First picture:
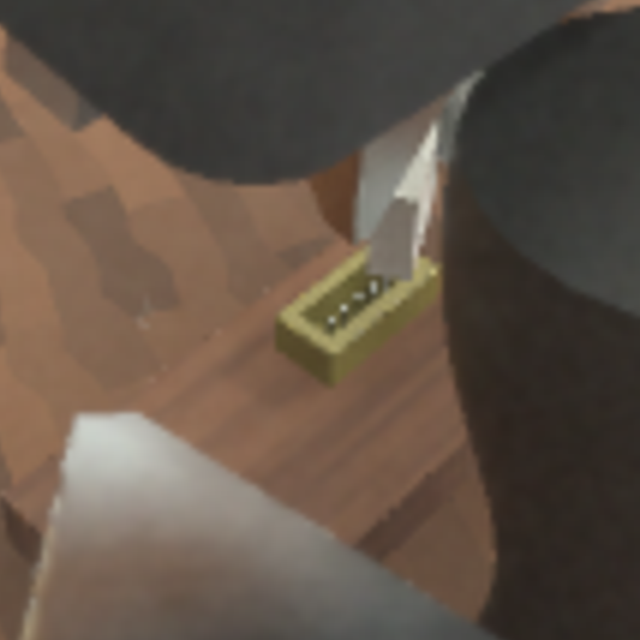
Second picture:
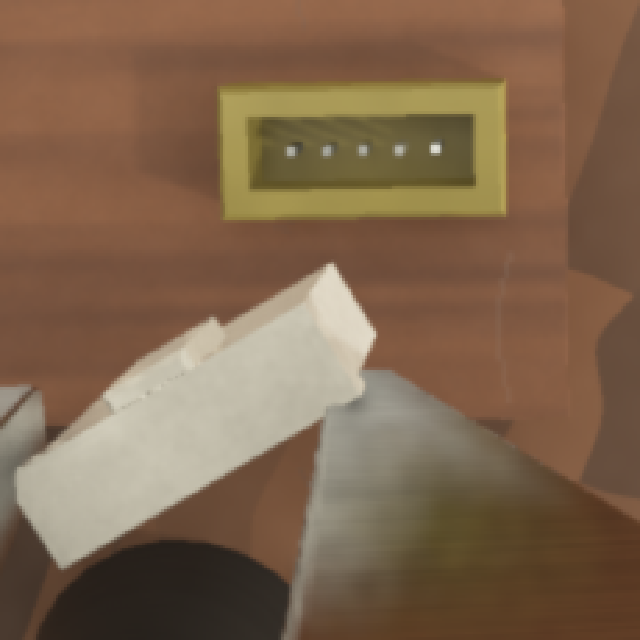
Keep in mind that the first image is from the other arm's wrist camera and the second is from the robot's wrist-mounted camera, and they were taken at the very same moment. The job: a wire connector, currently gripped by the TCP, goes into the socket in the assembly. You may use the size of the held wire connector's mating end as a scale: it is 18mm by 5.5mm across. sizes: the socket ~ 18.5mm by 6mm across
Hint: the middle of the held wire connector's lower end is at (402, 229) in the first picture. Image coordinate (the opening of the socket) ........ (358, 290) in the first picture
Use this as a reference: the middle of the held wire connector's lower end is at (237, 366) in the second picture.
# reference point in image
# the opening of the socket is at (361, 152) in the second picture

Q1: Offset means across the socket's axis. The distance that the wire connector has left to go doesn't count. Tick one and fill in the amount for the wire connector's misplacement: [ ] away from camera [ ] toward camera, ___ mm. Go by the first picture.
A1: Toward camera, 11.4 mm
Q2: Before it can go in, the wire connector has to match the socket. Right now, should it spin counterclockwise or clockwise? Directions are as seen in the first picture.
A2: clockwise
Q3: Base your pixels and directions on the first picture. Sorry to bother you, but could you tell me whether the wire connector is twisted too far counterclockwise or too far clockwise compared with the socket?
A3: Counterclockwise
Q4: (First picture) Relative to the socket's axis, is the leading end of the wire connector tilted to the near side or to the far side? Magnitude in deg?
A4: 0 deg
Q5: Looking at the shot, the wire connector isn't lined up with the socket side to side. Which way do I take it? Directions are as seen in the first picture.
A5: Left
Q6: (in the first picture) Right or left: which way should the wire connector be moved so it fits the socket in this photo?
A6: left
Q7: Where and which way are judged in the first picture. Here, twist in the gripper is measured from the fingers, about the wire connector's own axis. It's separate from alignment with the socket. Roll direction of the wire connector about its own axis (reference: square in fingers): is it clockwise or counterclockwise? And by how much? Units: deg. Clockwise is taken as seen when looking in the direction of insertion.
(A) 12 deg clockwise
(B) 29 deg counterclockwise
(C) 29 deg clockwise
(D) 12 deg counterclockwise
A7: B
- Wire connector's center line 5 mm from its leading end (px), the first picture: (404, 200)
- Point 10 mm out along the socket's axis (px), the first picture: (361, 240)
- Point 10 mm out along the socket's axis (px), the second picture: (344, 167)
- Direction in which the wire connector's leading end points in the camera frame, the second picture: [0.00, -0.10, 0.99]
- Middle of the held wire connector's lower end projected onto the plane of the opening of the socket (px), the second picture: (297, 289)
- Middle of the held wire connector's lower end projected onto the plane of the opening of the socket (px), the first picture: (393, 353)
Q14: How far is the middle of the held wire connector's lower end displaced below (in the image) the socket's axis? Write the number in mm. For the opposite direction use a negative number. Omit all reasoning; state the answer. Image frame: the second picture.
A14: +11.4
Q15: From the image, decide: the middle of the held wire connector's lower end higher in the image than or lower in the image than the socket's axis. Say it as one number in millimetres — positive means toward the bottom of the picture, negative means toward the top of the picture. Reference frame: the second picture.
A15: +11.4
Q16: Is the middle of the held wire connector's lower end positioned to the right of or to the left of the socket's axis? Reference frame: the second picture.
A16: Left
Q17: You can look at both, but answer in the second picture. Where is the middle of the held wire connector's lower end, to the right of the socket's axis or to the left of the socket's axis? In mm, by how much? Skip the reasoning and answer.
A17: Left, 5.4 mm
